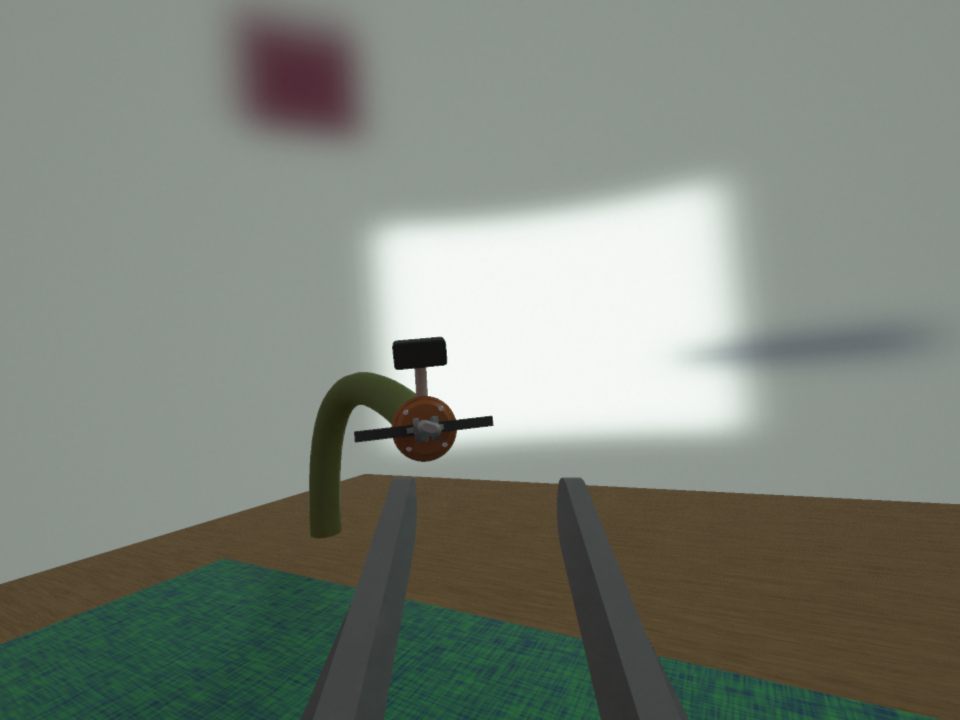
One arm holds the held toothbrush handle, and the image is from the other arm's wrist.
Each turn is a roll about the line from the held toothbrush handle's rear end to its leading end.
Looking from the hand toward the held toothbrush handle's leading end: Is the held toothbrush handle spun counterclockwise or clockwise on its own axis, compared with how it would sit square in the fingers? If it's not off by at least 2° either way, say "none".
counterclockwise

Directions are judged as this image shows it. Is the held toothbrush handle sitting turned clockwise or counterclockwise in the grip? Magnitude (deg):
22.6° clockwise

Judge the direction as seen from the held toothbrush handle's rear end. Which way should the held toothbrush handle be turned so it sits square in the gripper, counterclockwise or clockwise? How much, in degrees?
22.6° clockwise

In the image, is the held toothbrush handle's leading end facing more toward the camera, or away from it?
toward
